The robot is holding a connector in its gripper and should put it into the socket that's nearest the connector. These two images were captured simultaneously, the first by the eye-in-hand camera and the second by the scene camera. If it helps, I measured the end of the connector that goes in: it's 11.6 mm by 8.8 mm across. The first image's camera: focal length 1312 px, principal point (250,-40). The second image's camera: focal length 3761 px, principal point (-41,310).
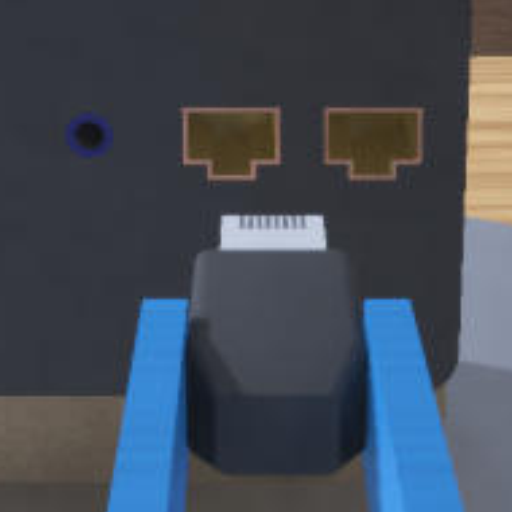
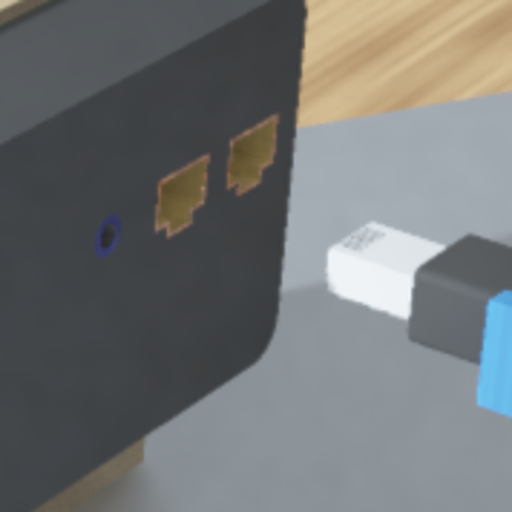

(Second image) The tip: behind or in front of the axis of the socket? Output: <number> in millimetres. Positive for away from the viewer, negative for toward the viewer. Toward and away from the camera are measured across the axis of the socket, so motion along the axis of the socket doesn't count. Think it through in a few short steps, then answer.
The second image: tip at (347,255), socket at (181,192)
The first image: tip at (272,241), socket at (231,135)
Let g be the gap along the axis, d the offset away from the second image's camera, and s the offset downward in the second image
s ≈ 0.8 mm
In the second image it looks 25.5 mm out along the axis: 0.88 g + 0.47 d = 25.5
In the first image it looks 5.2 mm across the axis (right is positive): 0.89 d - 0.45 s = 5.2
Solving: g = 25.6 mm, d = 6.2 mm
Answer: +6.2
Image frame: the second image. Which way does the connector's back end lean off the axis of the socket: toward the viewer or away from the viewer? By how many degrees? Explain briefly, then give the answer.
Tip at (347,255)
20 mm back along its center line: (468,296)
If it were straight, that would be at (468,297)
The difference has a component of 0.5 px toward the viewer
At about 2.84 px/mm, that's 0.5 / 2.84 = 0.2 mm
Its back end leans asin(0.2 / 20) = 1° that way, so its tip points away from the viewer
Answer: toward, 1°
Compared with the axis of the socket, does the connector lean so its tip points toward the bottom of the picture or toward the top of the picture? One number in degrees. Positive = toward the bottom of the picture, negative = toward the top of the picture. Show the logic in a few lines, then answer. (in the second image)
Tip at (347,255)
20 mm back along its center line: (468,296)
If it were straight, that would be at (468,297)
The difference has a component of 0.9 px toward the top of the picture
At about 7.08 px/mm, that's 0.9 / 7.08 = 0.1 mm
Its back end leans asin(0.1 / 20) = 0° that way
Answer: 0
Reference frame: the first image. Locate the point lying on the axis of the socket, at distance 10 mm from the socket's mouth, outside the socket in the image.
(230,162)
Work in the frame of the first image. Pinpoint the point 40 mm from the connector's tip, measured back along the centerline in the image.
(277,432)
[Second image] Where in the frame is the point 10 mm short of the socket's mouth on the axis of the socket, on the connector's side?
(239,212)
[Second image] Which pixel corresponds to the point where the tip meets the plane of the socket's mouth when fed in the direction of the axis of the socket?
(198,203)
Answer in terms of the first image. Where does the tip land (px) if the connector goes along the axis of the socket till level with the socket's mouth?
(268,161)
